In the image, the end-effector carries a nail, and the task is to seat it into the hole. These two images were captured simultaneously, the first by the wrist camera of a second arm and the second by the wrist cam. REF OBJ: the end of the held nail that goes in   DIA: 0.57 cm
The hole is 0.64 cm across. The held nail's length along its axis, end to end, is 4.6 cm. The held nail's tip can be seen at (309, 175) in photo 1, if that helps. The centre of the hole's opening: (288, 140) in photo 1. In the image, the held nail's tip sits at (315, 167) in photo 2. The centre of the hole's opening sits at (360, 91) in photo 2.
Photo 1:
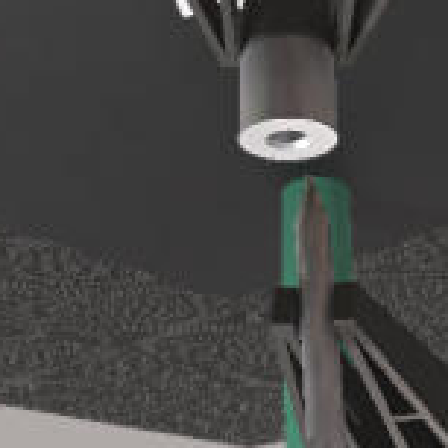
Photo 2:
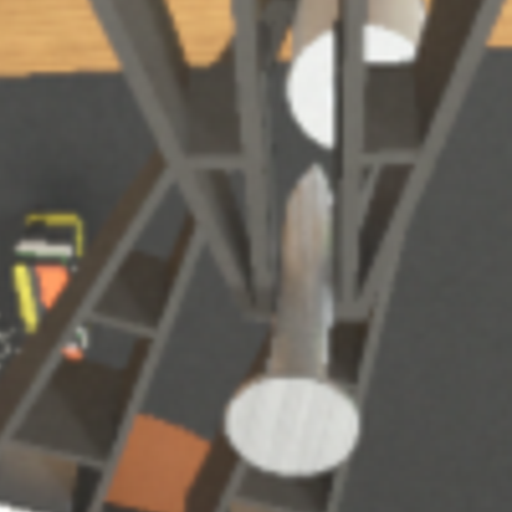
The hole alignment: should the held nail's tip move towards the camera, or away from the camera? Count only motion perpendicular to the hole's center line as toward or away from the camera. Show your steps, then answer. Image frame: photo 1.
Photo 1: leading end at (309, 175), hole at (288, 140)
Photo 2: leading end at (315, 167), hole at (360, 91)
Let g be the gap along the axis, d the offset away from photo 1's camera, and s the offset to the right in photo 1
s ≈ 3.5 mm
In photo 1 it looks 5.9 mm out along the axis: 0.91 g + 0.42 d - 0.01 s = 5.9
In photo 2 it looks 8.9 mm out along the axis: 0.49 g - 0.81 d - 0.32 s = 8.9
Solving: g = 9.6 mm, d = -6.6 mm
So: Away

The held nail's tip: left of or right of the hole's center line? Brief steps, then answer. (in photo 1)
Leading end at (309, 175), hole at (288, 140)
Gap along the axis ≈ 9.5 mm
Pushed straight in, it lands at (308, 124)
Its miss has a component of 20.1 px right
Scale that way ≈ 5.71 px/mm
Offset = 20.1 / 5.71 = 3.5 mm
So: Right

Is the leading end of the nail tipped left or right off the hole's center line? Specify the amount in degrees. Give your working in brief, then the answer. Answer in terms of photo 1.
Leading end at (309, 175)
30 mm back along its center line: (320, 359)
If it were straight, that would be at (314, 359)
The difference has a component of 6.7 px right
At about 6.7 px/mm, that's 6.7 / 6.7 = 1.0 mm
Its rear end leans asin(1.0 / 30) = 2° that way, so its leading end points left
So: Left, 2°

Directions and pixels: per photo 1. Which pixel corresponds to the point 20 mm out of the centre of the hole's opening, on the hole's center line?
(289, 247)

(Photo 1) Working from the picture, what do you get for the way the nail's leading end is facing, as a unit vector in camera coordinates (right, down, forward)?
[-0.04, -0.88, 0.47]

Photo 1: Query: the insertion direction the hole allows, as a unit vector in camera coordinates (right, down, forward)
[-0.01, -0.89, 0.46]

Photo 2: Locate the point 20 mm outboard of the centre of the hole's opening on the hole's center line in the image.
(362, 180)

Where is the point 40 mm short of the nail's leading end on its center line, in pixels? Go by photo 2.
(295, 386)

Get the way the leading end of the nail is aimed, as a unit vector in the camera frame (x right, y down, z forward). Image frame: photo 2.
[0.05, -0.64, 0.77]

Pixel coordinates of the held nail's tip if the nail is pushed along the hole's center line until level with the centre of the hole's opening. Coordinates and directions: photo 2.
(316, 126)
